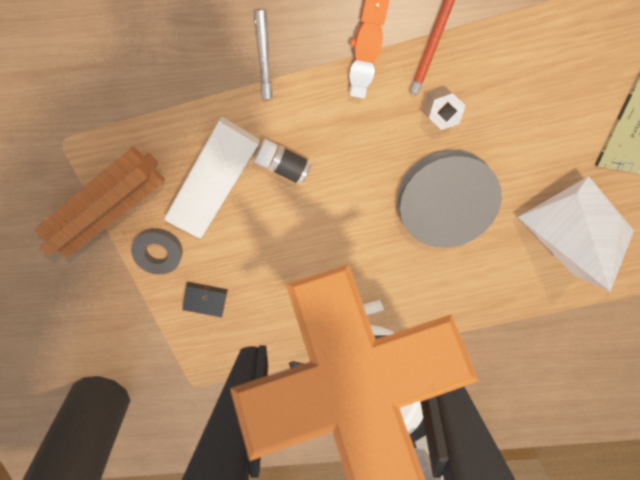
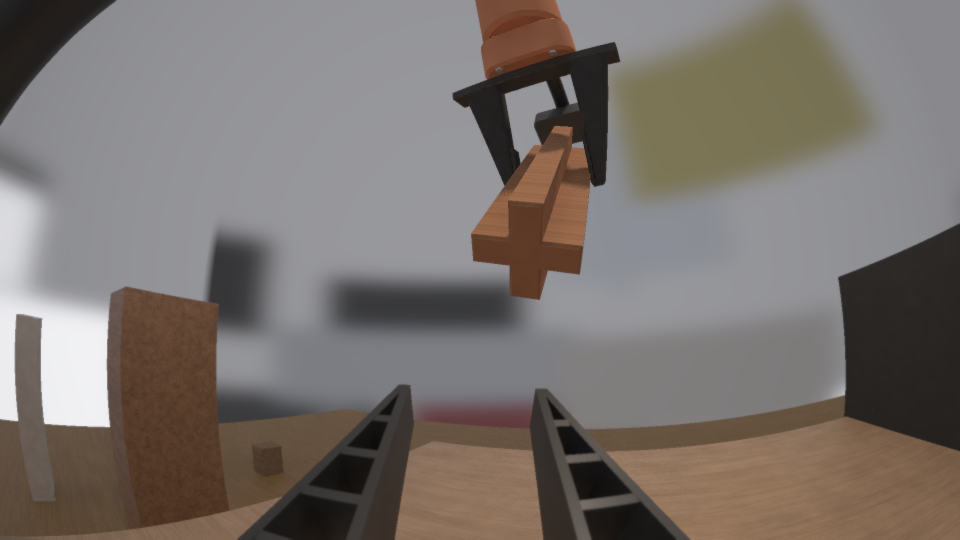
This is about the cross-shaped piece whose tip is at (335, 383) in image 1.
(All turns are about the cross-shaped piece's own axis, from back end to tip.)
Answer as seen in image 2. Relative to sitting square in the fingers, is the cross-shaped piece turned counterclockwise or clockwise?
Clockwise
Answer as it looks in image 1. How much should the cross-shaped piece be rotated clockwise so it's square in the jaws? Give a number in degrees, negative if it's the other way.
18
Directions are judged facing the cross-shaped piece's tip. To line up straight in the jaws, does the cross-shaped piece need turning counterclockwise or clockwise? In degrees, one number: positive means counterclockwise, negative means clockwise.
18
